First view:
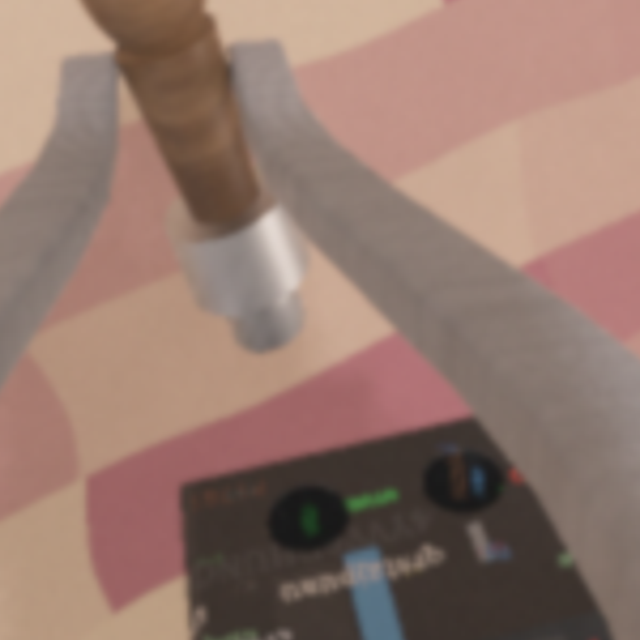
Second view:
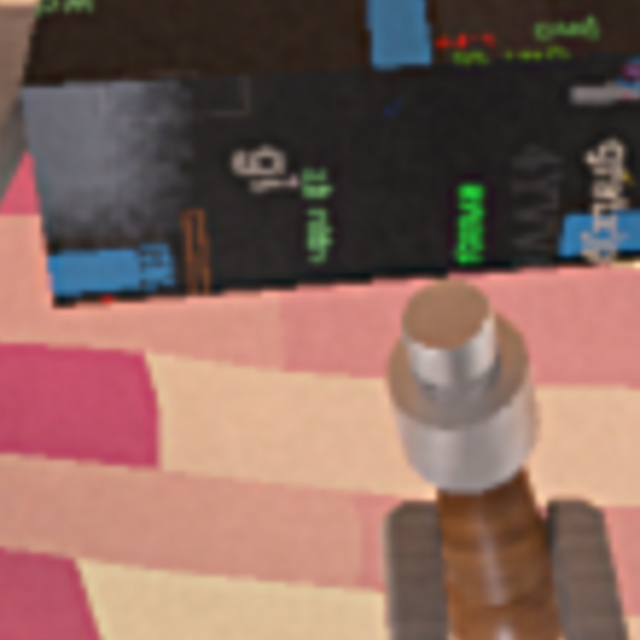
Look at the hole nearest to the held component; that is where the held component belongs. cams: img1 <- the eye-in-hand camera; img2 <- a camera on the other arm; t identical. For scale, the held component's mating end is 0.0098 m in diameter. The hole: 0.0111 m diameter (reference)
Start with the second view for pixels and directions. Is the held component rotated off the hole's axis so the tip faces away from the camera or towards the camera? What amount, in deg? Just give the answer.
Towards, 1°
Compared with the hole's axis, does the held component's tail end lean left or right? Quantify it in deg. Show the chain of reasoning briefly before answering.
Tip at (445, 313)
50 mm back along its center line: (505, 591)
If it were straight, that would be at (441, 602)
The difference has a component of 63.9 px right
At about 8.24 px/mm, that's 63.9 / 8.24 = 7.8 mm
Its tail end leans asin(7.8 / 50) = 9° that way, so its tip points left
So: Right, 9°
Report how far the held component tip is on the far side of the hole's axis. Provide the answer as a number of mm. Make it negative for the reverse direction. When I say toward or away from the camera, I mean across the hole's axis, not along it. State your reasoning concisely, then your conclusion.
The second view: tip at (445, 313), hole at (443, 86)
The first view: tip at (271, 326), hole at (308, 517)
Let g be the gap along the axis, d the offset away from the second view's camera, and s the offset to the right in the second view
s ≈ 0.6 mm
In the second view it looks 23.5 mm out along the axis: 0.75 g - 0.66 d = 23.5
In the first view it looks 21.4 mm out along the axis: 0.72 g + 0.69 d - 0.09 s = 21.4
Solving: g = 30.6 mm, d = -0.8 mm
So: -0.8
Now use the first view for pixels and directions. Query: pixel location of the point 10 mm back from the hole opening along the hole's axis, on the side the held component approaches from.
(297, 455)
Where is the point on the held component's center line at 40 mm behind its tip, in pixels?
(169, 51)
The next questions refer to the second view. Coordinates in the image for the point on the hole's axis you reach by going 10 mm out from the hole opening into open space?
(442, 163)
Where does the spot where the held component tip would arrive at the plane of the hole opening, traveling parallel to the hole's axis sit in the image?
(449, 91)
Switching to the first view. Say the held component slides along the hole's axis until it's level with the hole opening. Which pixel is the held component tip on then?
(305, 523)
